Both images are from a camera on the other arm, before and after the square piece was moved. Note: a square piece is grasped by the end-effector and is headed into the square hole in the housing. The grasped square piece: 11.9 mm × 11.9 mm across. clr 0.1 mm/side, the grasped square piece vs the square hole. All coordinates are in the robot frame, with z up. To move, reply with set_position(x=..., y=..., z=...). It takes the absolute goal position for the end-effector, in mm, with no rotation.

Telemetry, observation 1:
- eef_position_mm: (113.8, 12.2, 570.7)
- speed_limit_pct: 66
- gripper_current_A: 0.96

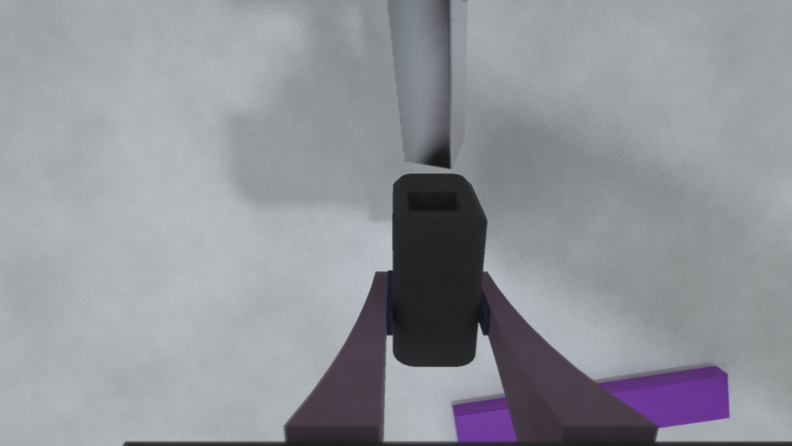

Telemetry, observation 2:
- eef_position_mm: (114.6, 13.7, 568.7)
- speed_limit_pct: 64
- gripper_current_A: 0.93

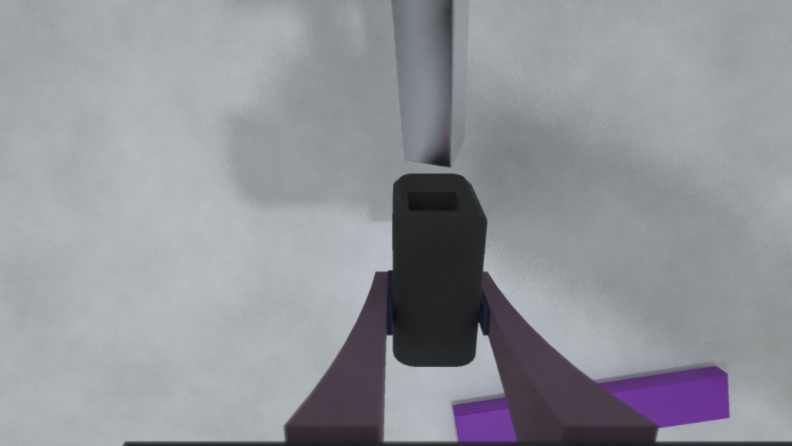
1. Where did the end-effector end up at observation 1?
(113.8, 12.2, 570.7)
